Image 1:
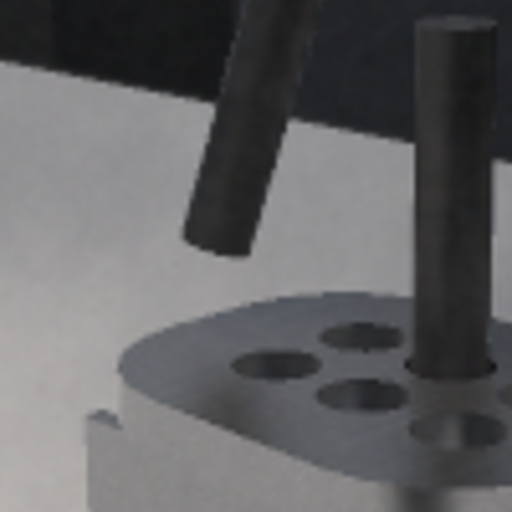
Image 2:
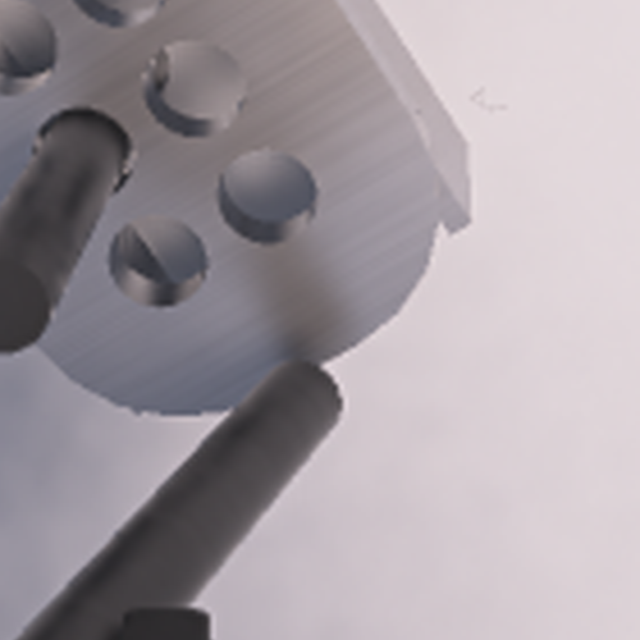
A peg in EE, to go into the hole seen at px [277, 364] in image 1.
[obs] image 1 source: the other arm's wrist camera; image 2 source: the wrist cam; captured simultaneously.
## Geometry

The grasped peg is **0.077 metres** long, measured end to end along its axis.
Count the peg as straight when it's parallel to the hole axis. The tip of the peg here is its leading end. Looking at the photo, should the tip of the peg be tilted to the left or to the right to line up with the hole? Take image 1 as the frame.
To the right.
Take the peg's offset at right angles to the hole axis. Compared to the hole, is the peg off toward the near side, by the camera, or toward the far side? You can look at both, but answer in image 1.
Toward the far side, 18.8 mm.
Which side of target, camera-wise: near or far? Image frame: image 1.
Far.
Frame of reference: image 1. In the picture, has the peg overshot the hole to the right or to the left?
It has overshot to the left.
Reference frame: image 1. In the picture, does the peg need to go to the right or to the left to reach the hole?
It needs to go to the right.
